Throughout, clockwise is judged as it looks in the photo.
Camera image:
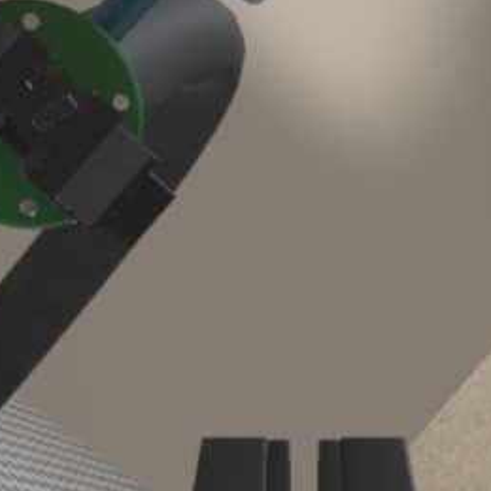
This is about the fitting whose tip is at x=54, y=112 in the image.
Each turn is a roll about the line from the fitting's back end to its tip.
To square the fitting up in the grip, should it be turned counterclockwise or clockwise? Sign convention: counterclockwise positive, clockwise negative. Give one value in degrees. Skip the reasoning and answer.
+15.6

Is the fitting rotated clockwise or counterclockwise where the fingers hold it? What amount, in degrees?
15.6° clockwise
